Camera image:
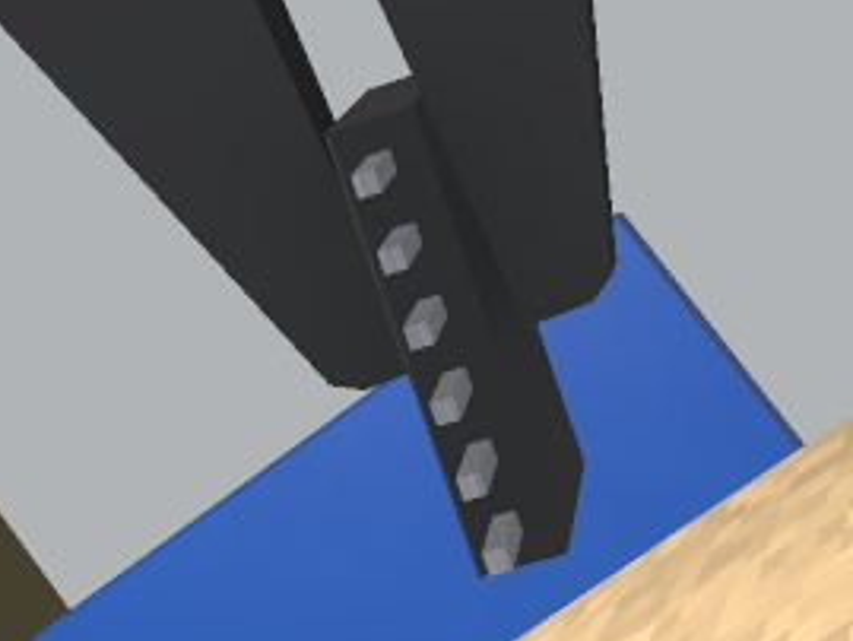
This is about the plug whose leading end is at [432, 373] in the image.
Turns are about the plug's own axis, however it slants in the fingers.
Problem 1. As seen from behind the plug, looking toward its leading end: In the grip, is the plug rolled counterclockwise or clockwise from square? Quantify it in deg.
counterclockwise, 5°
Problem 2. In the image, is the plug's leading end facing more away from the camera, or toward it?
toward
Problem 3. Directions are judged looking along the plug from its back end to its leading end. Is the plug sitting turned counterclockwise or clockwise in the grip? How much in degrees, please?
counterclockwise, 5°
